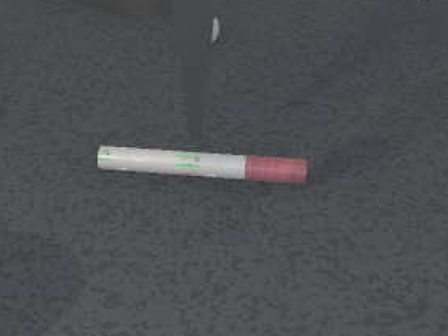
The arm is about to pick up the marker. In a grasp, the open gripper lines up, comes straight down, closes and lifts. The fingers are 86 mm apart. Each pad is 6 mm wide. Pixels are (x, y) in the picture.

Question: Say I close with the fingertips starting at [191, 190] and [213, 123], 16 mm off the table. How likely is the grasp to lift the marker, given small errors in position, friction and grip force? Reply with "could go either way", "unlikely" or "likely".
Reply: unlikely
